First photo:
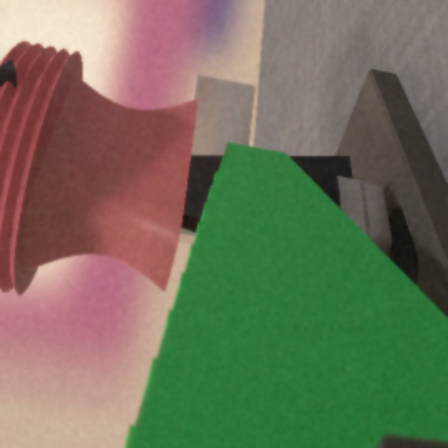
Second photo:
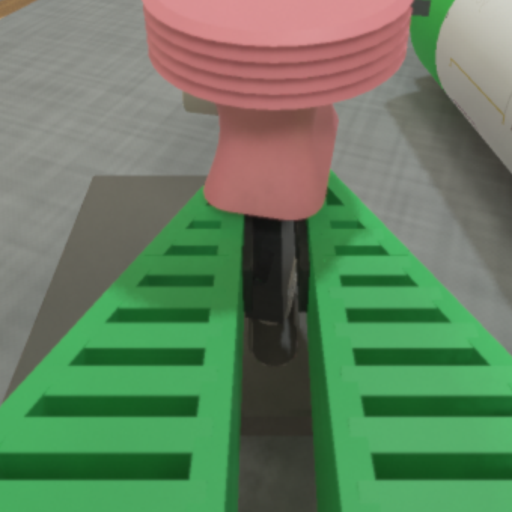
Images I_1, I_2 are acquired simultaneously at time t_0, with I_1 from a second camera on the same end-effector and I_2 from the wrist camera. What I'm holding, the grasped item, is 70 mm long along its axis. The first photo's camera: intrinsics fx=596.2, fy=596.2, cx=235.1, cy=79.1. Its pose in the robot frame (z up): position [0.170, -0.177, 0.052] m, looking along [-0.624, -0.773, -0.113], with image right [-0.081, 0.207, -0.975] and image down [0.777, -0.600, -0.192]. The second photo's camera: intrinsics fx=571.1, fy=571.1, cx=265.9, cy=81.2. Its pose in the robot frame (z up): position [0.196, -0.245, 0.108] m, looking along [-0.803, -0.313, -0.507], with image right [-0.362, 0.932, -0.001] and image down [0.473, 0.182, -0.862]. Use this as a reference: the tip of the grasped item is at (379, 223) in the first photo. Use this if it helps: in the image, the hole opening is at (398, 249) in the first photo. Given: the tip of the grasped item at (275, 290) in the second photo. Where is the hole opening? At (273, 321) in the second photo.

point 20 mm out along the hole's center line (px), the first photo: (290, 231)
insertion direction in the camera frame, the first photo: [0.97, 0.19, 0.11]
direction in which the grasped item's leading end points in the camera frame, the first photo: [0.98, 0.19, 0.11]
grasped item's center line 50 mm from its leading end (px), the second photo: (277, 89)
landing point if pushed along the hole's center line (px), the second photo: (275, 298)
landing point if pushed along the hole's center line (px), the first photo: (391, 225)
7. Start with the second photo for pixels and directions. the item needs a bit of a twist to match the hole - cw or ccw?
ccw
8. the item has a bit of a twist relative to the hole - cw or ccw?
cw
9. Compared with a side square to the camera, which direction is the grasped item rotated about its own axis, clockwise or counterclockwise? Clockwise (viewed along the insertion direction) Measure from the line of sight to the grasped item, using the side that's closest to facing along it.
clockwise
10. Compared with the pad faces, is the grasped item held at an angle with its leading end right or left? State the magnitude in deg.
0°
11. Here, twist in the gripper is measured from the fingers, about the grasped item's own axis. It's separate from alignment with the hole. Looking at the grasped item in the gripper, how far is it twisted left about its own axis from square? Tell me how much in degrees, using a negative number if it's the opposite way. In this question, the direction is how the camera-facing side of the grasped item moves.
12
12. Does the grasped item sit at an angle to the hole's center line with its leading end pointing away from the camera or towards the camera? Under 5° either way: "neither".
neither
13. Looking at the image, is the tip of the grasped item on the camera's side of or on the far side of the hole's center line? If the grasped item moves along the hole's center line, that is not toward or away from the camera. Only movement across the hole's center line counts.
far side
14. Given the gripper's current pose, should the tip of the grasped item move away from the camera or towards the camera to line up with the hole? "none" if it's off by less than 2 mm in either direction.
towards
